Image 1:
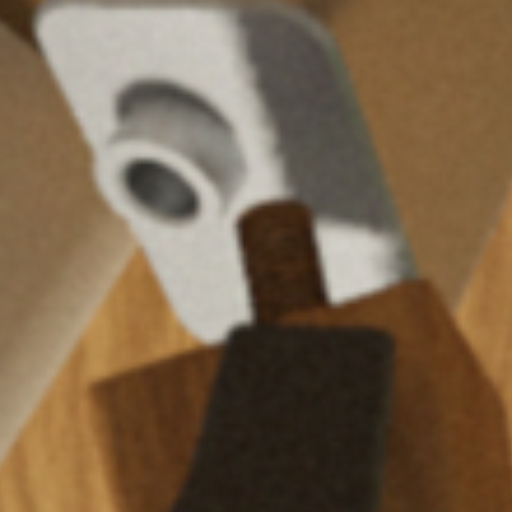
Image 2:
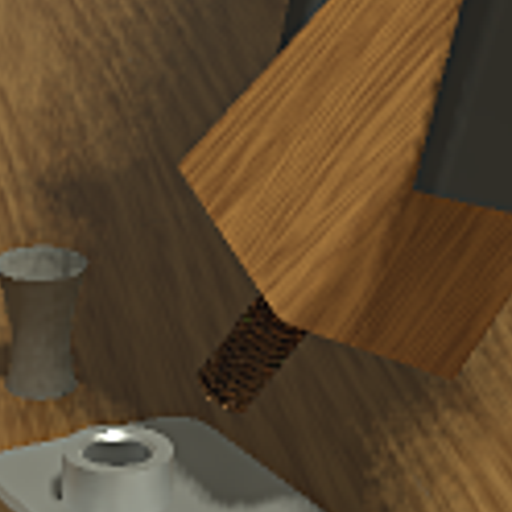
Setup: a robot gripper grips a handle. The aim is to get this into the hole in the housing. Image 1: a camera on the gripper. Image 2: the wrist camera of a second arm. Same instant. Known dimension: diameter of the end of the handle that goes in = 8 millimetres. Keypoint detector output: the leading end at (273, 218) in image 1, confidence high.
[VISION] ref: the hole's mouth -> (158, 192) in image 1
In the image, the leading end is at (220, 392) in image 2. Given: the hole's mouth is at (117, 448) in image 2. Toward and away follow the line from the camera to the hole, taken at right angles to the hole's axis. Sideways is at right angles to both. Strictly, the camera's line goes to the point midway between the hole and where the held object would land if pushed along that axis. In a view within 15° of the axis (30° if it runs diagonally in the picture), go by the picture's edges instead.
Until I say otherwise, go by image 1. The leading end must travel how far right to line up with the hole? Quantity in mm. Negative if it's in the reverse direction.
-11
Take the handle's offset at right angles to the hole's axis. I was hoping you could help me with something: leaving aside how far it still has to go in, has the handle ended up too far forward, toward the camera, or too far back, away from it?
forward
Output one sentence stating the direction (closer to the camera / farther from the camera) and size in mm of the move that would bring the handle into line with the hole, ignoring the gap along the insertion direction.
Move it 11 mm farther from the camera.
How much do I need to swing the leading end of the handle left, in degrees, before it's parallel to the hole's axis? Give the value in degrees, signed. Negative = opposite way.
-33.1
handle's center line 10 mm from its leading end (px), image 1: (290, 306)
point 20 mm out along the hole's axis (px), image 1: (67, 335)
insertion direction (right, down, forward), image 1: [0.29, -0.72, 0.63]
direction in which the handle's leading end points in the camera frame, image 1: [-0.24, -0.86, 0.46]
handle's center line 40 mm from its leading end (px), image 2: (417, 143)
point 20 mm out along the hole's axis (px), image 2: (119, 297)
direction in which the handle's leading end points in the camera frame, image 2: [-0.54, 0.69, 0.48]
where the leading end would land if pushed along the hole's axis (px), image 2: (219, 421)
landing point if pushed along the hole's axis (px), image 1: (288, 191)
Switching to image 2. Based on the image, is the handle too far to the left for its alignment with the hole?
No
